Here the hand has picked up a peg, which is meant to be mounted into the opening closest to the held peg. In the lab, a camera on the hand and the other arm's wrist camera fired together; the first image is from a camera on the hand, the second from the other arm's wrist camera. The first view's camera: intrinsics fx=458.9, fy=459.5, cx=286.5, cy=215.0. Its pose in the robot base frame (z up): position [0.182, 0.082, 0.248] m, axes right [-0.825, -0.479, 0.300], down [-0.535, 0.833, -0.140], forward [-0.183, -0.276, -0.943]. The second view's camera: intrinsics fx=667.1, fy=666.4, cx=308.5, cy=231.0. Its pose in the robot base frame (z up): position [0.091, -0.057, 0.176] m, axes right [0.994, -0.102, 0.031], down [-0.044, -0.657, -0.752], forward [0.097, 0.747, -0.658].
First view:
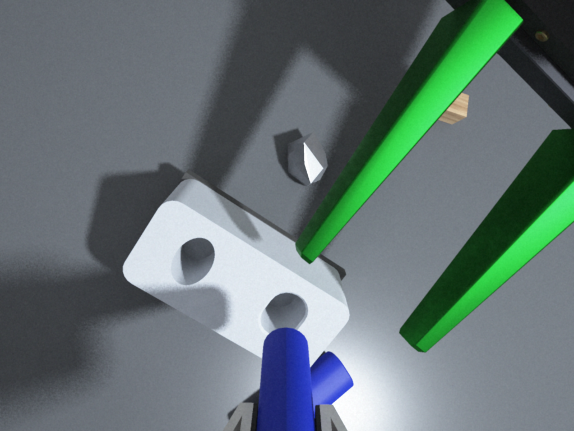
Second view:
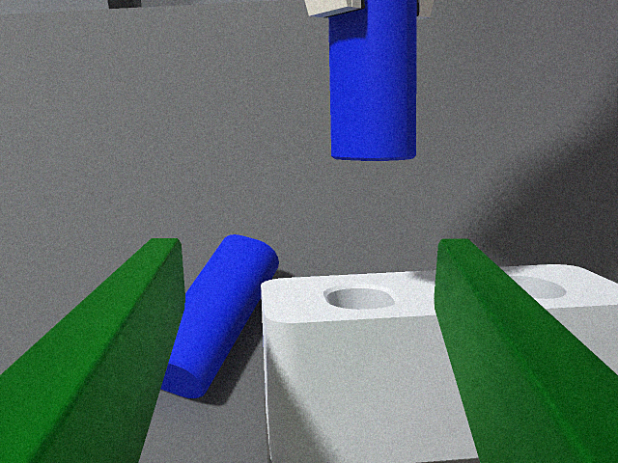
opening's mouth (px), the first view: [283, 315]
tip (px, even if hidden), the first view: [285, 353]
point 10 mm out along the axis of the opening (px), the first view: [282, 328]
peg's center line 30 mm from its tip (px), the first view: [285, 411]
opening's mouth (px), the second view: [360, 295]
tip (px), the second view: [373, 158]
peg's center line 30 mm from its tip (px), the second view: [371, 33]
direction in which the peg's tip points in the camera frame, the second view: [0.03, 0.98, 0.17]
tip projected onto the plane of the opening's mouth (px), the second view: [374, 301]
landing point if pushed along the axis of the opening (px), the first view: [285, 303]
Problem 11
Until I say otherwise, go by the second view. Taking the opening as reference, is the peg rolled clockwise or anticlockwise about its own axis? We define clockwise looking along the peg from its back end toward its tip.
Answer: anticlockwise
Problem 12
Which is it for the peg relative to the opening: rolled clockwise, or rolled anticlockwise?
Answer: anticlockwise
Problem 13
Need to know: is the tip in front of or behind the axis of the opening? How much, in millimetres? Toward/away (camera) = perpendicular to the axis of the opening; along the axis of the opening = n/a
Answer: in front, 5.1 mm
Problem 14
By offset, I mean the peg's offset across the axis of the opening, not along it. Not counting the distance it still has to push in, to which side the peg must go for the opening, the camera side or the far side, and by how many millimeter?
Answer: To the far side, 5.1 mm.
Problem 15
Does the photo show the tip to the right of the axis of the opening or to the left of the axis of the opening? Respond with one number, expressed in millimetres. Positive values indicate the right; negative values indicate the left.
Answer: 3.7
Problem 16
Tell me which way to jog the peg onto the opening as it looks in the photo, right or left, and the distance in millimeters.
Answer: Left, 3.7 millimeters
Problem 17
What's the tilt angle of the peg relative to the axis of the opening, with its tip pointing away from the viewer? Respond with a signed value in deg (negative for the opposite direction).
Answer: 0
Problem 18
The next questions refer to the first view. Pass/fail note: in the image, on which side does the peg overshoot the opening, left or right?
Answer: Right
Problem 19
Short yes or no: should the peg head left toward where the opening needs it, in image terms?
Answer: Yes
